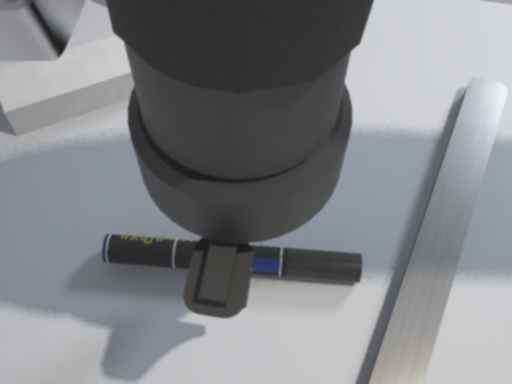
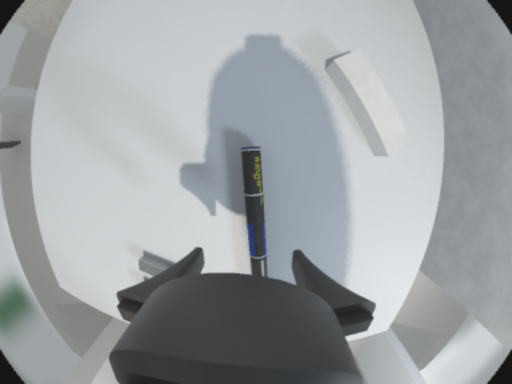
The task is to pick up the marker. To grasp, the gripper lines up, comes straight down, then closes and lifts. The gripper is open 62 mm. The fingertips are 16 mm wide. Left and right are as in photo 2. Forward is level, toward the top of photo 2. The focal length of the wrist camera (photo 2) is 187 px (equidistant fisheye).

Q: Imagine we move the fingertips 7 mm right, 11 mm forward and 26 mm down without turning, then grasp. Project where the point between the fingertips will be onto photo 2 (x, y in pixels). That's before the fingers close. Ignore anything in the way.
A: [258, 231]

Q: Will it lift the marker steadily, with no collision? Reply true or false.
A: false
